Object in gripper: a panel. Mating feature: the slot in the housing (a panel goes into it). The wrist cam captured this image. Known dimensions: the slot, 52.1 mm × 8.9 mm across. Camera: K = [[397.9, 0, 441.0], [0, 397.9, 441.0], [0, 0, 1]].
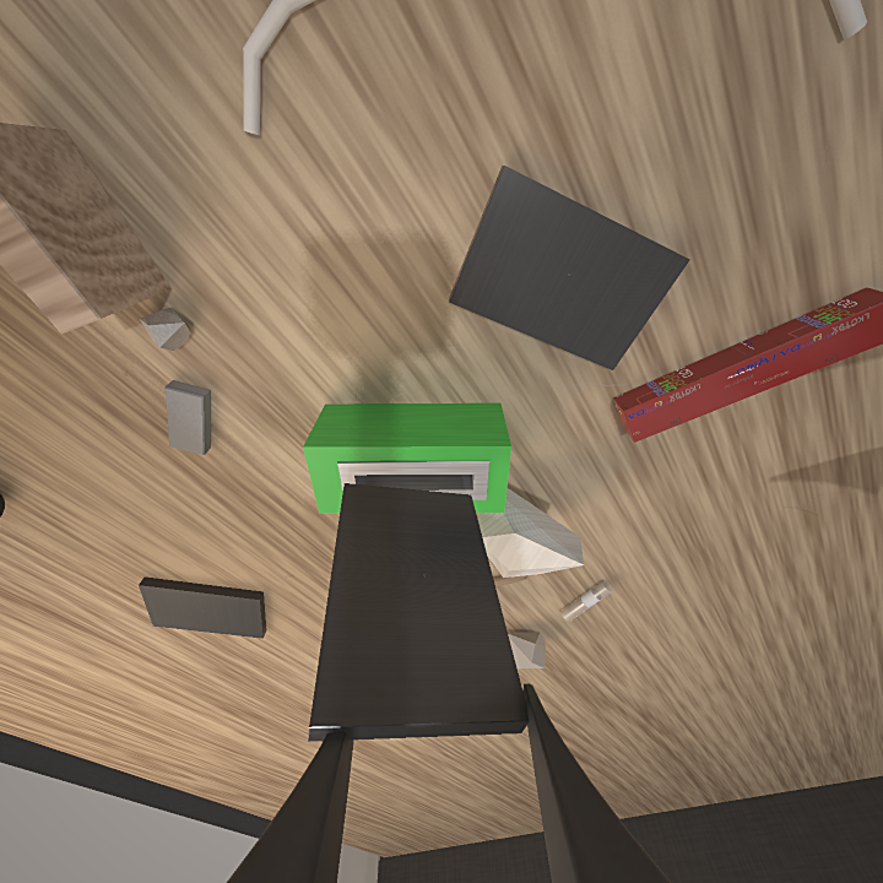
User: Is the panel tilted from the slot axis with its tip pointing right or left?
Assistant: left
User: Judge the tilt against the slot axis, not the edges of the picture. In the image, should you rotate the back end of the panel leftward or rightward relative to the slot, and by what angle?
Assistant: Leftward, 7°
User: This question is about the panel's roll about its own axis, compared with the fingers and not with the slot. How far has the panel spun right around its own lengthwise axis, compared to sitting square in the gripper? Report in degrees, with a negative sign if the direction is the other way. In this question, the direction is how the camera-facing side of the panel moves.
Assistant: 13
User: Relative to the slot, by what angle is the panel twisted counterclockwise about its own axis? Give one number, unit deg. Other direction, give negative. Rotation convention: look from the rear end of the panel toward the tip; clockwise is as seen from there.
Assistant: -13
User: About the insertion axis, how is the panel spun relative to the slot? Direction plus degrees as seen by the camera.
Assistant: CW 13°
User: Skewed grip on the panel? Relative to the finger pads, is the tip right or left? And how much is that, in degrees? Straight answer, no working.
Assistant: left, 5°
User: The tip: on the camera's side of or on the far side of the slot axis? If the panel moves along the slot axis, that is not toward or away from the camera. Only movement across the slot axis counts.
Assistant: camera's side
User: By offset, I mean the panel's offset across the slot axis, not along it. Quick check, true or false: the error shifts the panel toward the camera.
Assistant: True
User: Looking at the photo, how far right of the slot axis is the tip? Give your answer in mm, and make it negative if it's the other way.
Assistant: -1.9
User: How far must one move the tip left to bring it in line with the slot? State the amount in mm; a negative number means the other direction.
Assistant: -1.9
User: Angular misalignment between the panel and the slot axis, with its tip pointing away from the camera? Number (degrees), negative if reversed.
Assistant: 1
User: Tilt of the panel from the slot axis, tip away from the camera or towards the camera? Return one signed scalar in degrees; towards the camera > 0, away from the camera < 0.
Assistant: -1
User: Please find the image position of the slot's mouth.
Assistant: [414, 482]
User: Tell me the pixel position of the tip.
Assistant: [408, 495]
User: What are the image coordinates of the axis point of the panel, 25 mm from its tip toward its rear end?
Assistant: [411, 543]
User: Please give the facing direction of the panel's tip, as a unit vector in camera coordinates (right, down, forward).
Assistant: [-0.11, -0.55, 0.83]
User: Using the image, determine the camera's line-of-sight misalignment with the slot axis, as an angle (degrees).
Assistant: 40°
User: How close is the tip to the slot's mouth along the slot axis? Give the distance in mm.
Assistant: 17.5 mm
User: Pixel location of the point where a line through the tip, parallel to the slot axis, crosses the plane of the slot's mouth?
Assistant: [411, 467]
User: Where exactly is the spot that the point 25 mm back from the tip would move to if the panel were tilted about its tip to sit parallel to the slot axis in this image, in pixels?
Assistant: [402, 544]
